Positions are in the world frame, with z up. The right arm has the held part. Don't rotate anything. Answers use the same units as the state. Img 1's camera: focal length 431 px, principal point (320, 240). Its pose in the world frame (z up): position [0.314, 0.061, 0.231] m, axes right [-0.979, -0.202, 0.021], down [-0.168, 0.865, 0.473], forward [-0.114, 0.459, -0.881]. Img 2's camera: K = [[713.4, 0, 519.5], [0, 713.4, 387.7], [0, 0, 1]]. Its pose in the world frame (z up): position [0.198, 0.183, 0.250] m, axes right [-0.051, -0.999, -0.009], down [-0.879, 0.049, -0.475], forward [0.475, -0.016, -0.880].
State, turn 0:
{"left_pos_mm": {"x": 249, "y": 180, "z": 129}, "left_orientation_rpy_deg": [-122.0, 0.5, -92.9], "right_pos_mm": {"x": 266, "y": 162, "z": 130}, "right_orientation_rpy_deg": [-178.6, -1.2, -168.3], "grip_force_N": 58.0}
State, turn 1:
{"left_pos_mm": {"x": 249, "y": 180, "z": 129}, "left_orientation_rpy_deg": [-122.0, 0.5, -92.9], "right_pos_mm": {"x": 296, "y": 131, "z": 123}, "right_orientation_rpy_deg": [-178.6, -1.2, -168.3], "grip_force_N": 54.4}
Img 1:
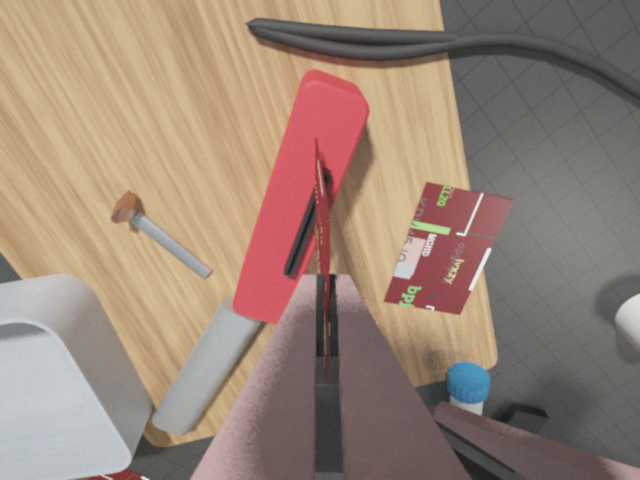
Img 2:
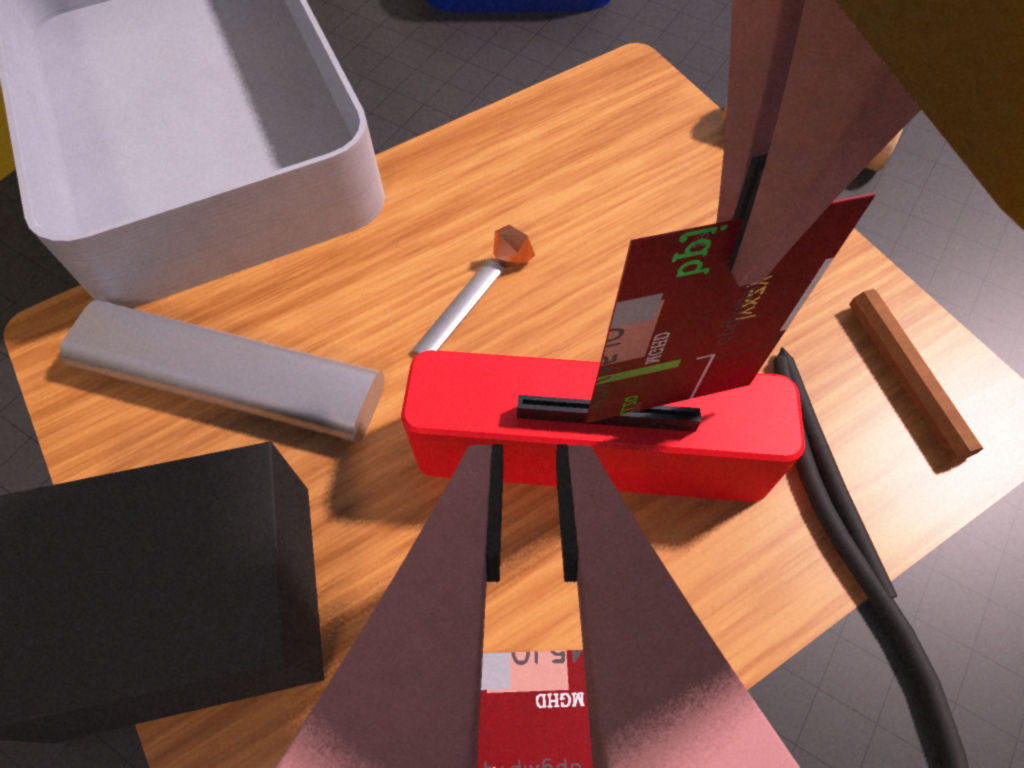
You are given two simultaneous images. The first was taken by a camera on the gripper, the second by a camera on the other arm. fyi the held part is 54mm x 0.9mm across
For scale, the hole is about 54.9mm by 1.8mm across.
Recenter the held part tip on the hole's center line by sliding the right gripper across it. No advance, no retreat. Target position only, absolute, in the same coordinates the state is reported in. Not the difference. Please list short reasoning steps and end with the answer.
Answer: Now at {"x": 296, "y": 131, "z": 123}
Move by {"x": 1, "y": 18, "z": 0}
x: 296 + 1 = 297
y: 131 + 18 = 149
z: 123 + 0 = 123
So: {"x": 297, "y": 149, "z": 123}

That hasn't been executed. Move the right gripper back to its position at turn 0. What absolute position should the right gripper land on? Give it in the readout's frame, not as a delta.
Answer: {"x": 266, "y": 162, "z": 130}
